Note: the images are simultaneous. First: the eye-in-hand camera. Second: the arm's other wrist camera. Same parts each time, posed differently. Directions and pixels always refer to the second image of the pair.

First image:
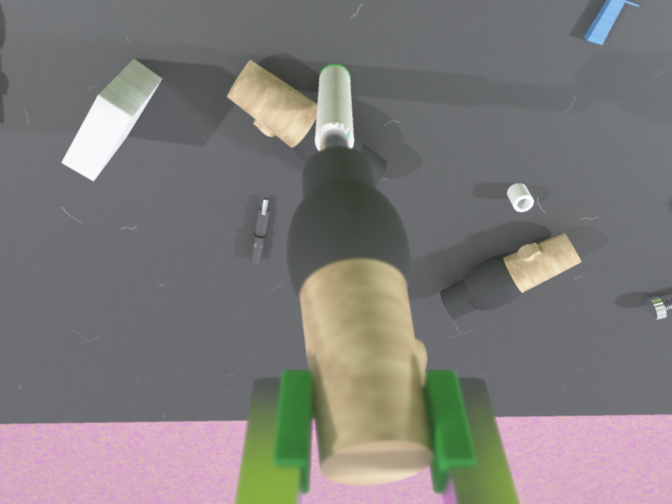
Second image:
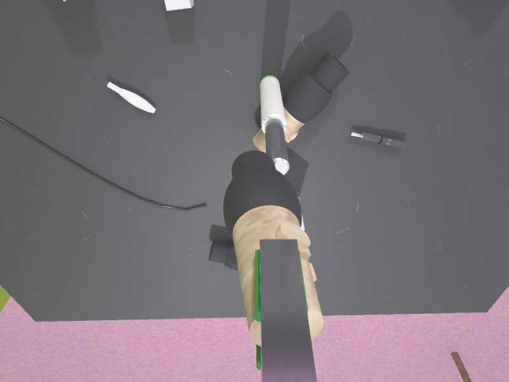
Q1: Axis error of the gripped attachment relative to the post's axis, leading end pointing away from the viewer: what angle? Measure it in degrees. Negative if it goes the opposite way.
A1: 4
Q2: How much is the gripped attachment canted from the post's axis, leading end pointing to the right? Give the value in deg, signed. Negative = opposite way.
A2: -6
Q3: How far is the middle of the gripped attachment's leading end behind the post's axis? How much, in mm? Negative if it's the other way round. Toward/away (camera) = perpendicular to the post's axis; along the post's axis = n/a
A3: -1.8
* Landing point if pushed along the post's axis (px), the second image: (253, 167)

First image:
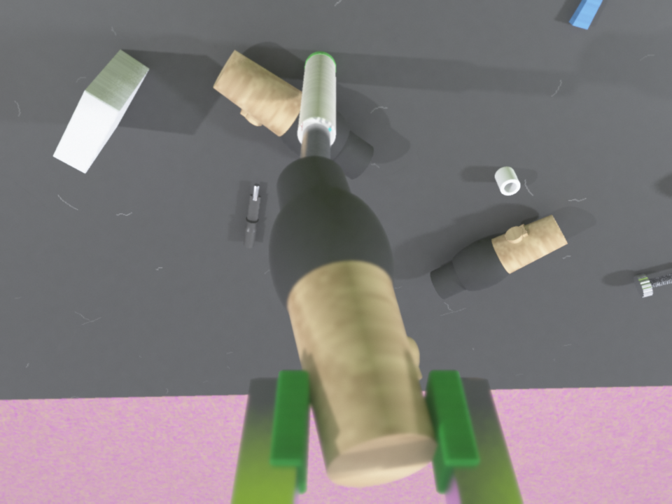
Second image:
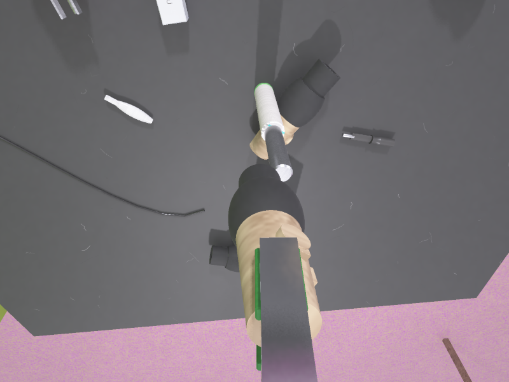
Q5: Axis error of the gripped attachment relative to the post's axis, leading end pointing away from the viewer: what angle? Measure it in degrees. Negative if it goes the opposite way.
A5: 10
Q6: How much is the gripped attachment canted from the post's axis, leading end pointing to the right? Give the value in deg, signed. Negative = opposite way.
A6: -2
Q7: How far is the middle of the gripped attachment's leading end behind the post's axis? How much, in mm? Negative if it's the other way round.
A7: -2.6
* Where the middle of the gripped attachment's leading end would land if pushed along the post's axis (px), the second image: (258, 175)

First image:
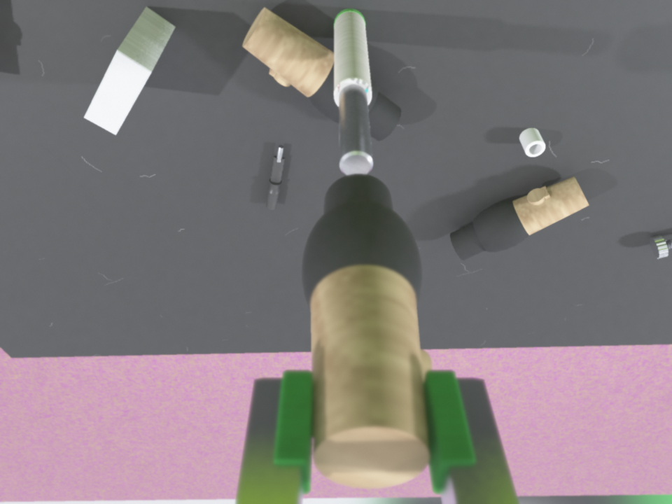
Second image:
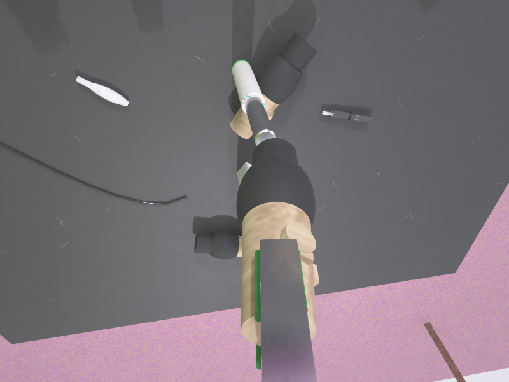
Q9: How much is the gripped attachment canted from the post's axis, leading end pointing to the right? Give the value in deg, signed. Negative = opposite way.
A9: 10
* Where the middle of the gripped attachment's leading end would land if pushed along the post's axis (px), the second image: (268, 140)

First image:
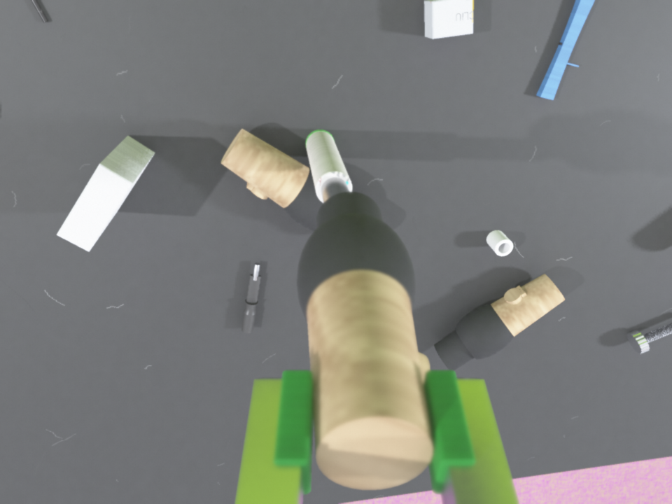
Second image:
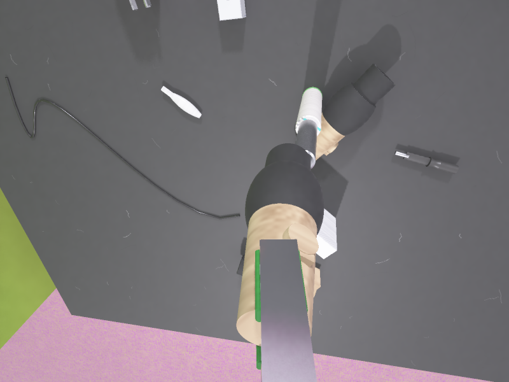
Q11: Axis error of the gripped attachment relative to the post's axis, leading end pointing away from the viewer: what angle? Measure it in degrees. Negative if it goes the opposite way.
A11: -5
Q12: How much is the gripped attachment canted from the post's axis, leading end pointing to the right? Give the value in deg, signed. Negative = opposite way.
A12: -4
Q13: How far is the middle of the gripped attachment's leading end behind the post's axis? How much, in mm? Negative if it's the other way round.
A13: 1.3
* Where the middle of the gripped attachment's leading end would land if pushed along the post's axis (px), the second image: (288, 161)

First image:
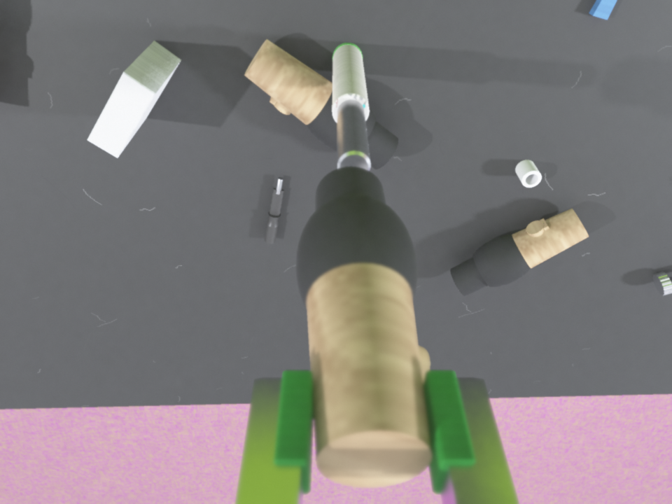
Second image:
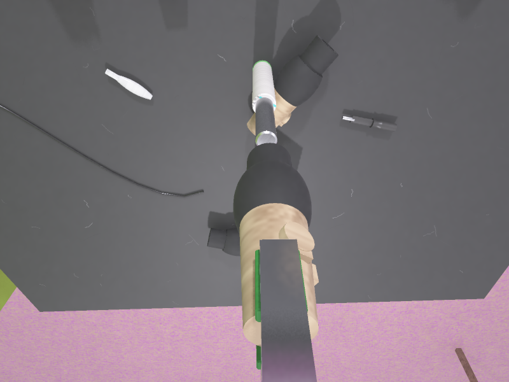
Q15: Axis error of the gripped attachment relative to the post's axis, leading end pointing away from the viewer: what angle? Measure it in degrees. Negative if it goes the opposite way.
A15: 2
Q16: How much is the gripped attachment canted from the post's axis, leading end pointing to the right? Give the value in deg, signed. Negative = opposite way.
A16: 0
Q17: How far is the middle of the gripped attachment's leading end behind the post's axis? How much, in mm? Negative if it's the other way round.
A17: 2.2
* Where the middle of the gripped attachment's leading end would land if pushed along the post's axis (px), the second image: (267, 144)
